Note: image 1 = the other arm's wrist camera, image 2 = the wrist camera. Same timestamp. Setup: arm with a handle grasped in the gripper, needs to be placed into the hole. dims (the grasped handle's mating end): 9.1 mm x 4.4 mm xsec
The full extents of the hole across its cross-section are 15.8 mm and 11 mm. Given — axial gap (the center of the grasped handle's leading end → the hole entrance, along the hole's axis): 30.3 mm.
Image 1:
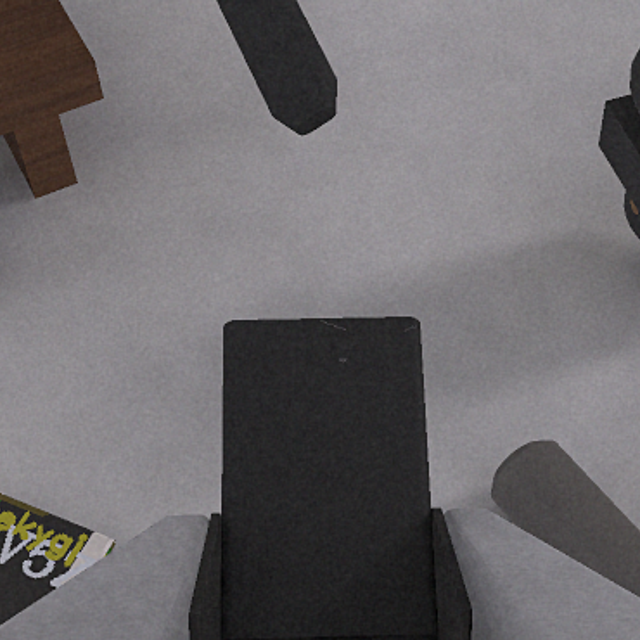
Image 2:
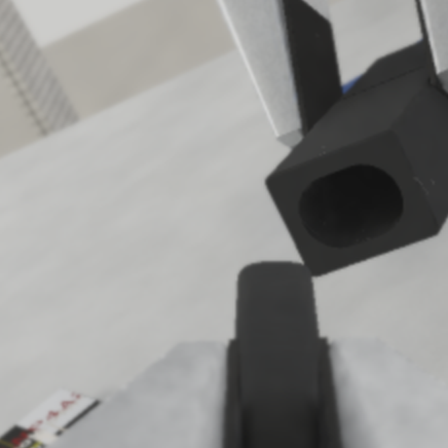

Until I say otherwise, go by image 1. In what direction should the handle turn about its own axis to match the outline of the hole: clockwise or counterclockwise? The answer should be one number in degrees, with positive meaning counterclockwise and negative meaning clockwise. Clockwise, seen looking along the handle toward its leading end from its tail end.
+24.4
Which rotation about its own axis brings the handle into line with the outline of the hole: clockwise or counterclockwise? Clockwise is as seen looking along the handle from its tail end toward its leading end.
Counterclockwise
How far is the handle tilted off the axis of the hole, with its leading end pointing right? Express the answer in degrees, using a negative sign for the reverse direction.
+20.7
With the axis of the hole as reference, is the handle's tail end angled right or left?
Left
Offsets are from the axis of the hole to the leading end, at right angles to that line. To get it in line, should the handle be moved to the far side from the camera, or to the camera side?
To the far side from the camera, 3 mm.
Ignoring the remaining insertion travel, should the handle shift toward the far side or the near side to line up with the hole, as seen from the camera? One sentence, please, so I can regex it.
It should shift toward the far side.
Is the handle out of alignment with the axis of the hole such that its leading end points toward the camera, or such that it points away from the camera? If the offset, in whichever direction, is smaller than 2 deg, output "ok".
ok
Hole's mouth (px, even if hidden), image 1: (322, 354)
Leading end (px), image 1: (316, 121)
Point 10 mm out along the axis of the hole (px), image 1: (320, 279)
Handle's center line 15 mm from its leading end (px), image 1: (271, 31)
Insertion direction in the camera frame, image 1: [0.03, 0.91, -0.41]
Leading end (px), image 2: (274, 271)
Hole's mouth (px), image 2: (350, 206)
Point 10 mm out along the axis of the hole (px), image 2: (330, 232)
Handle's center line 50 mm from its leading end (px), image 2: (279, 413)
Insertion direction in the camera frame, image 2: [0.29, -0.39, 0.87]
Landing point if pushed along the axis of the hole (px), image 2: (341, 186)
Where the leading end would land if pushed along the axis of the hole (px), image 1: (321, 340)
